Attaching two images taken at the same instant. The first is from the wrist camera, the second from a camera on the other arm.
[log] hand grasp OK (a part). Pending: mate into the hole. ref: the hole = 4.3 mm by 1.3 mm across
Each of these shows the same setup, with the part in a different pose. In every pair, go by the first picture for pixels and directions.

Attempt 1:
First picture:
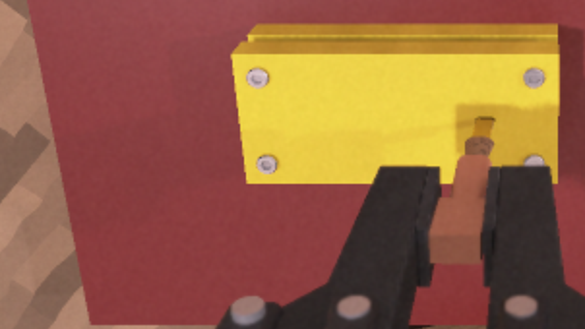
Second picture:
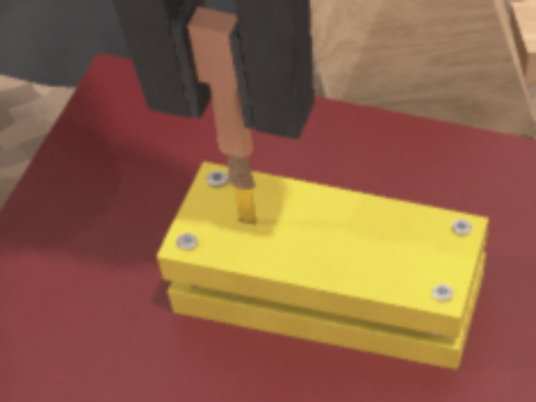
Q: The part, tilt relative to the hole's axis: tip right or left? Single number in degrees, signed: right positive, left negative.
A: 2

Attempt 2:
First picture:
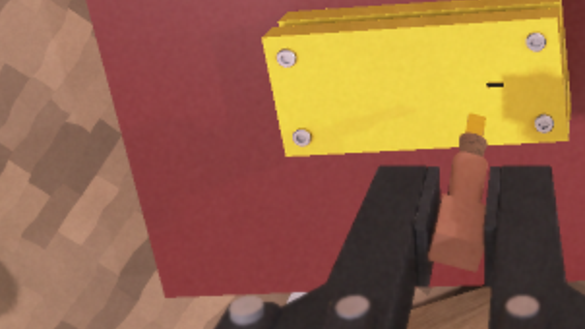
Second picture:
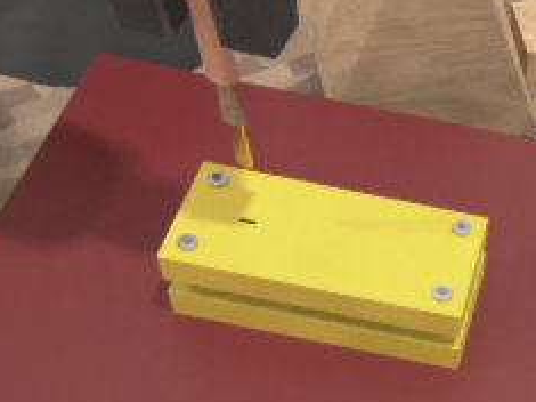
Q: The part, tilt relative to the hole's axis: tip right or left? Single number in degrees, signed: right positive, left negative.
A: -4

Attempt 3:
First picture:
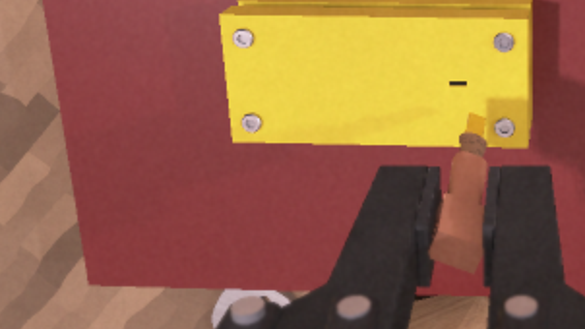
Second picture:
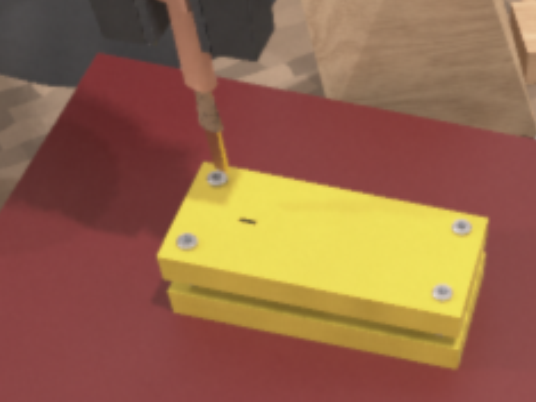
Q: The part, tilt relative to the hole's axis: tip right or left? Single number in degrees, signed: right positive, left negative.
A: -3

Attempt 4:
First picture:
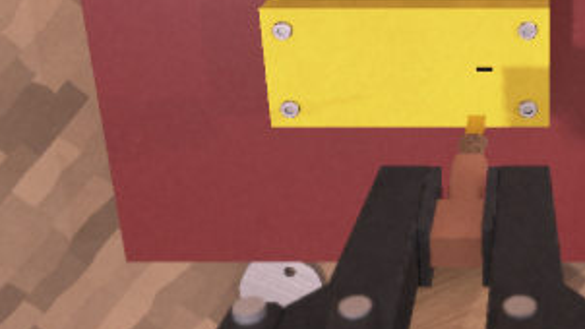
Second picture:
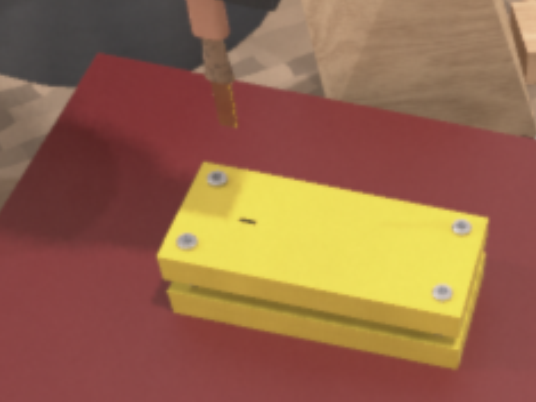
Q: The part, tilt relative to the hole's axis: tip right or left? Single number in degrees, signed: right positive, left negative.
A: 0
